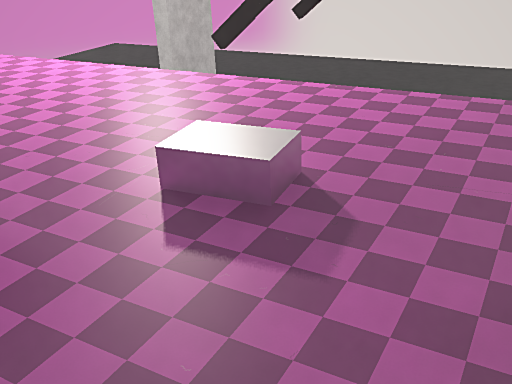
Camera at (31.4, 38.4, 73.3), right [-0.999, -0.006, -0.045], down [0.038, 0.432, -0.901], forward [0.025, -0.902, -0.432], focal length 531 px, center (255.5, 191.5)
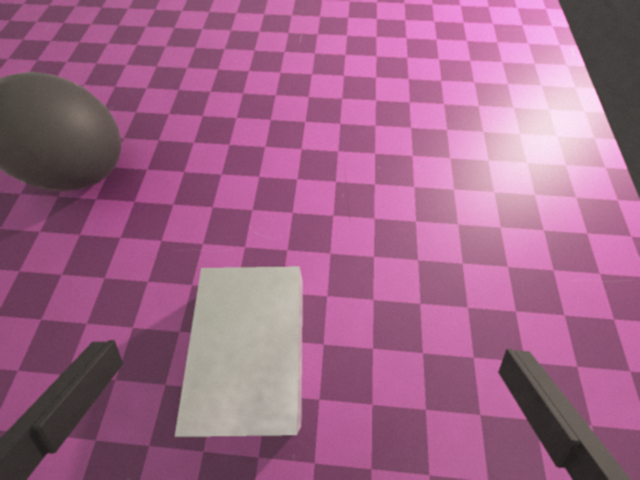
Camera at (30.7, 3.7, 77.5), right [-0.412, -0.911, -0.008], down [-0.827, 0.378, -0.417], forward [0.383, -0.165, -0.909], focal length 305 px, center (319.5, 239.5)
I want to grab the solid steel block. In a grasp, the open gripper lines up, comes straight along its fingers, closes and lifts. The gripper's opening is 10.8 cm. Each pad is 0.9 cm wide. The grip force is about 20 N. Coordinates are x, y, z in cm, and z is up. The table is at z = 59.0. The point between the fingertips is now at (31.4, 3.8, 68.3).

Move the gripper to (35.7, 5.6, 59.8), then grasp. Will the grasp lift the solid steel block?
Yes.

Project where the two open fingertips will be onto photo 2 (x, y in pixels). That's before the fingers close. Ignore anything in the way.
(164, 306) and (350, 310)

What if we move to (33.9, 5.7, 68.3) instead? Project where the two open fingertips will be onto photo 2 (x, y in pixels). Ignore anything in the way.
(43, 299) and (395, 306)

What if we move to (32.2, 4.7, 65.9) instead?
(128, 346) and (429, 352)
